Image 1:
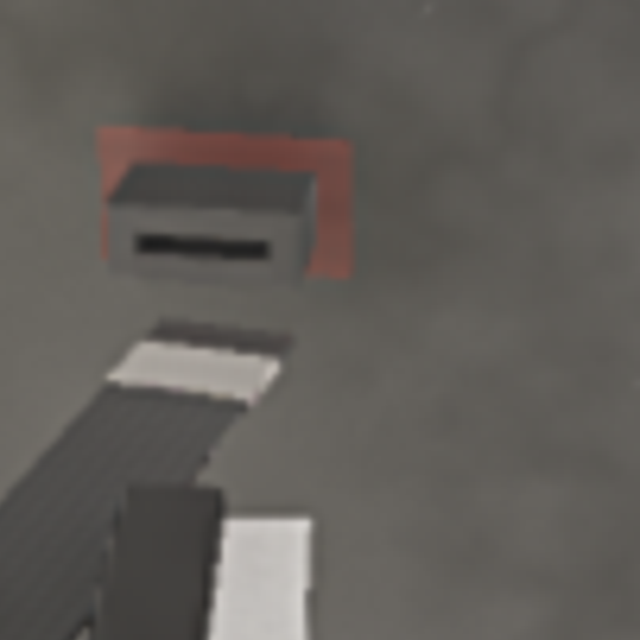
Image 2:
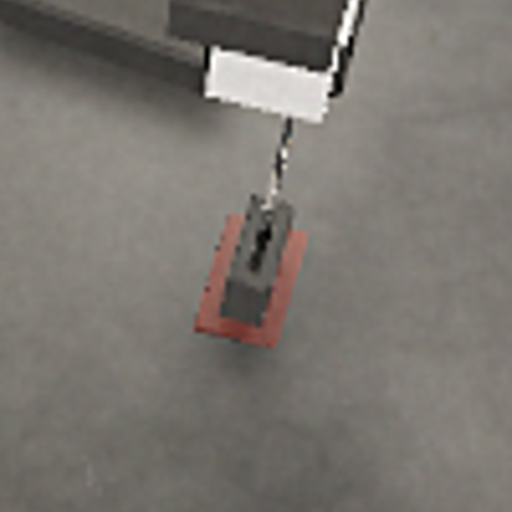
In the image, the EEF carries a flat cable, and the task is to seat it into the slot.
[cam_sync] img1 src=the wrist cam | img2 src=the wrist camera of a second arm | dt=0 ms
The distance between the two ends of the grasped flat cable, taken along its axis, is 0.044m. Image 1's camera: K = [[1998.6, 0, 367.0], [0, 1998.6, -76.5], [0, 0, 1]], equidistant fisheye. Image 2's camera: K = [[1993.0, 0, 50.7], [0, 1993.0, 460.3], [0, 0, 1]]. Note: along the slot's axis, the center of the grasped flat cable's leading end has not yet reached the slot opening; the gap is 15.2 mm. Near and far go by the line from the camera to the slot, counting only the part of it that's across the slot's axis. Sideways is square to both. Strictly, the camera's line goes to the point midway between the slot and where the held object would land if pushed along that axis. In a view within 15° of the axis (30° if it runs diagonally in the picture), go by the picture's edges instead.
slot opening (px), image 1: [201, 248]
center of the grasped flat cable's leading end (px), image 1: [228, 332]
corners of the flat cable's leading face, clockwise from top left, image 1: [162, 318], [294, 334], [294, 346], [163, 330]
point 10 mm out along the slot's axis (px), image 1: [176, 300]
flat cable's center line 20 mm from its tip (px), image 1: [121, 462]
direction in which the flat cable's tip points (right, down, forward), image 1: [0.26, -0.22, 0.94]
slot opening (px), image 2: [261, 241]
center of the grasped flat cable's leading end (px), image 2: [269, 205]
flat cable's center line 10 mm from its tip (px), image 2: [282, 151]
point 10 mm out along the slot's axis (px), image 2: [271, 200]
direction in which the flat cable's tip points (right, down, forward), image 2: [-0.08, 0.59, 0.80]
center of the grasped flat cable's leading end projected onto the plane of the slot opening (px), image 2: [255, 268]
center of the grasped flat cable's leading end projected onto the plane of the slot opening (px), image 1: [262, 250]
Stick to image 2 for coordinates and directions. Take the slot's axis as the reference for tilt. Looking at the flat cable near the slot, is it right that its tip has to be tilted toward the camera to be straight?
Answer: No
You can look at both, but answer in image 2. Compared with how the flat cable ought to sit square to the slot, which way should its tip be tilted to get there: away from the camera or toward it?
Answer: Away from the camera
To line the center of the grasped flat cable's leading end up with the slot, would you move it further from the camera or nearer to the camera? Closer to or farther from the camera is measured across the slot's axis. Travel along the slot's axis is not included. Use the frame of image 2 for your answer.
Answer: further
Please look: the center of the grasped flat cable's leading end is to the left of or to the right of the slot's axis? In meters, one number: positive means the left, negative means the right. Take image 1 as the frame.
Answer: -0.0043
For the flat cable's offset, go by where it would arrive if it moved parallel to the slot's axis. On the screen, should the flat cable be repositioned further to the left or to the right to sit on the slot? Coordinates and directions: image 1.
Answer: It should be repositioned further to the left.
